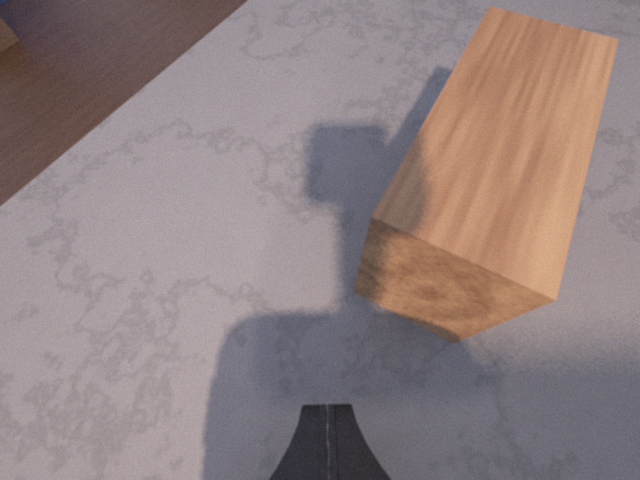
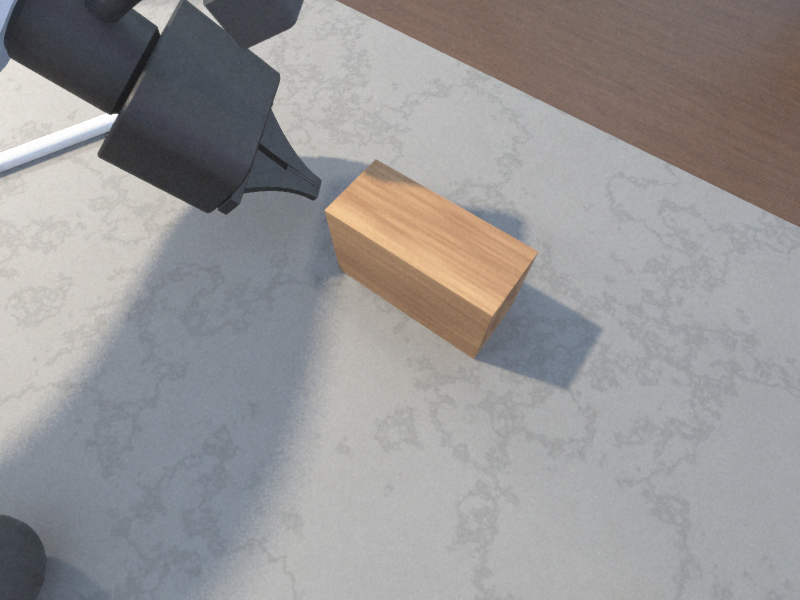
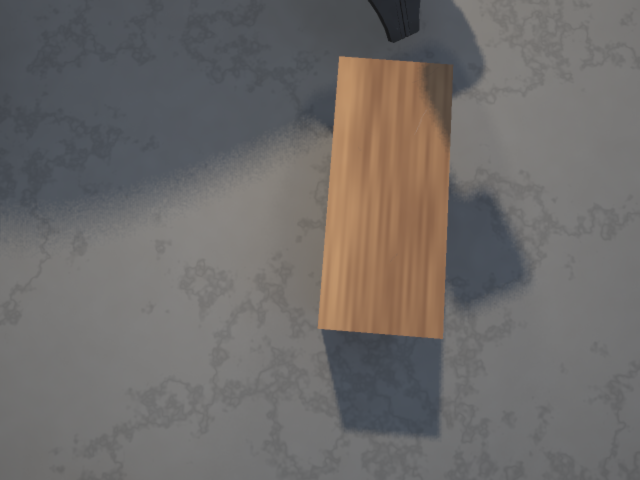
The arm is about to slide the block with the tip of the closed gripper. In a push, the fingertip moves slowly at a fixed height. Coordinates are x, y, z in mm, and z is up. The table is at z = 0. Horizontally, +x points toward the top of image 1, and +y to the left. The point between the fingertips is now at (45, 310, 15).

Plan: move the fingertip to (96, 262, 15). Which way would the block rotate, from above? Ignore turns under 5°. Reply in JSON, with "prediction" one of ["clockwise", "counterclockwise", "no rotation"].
{"prediction": "counterclockwise"}

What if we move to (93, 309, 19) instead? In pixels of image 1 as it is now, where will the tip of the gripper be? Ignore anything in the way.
(326, 261)

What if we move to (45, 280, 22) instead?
(425, 409)

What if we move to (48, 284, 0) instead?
(396, 396)
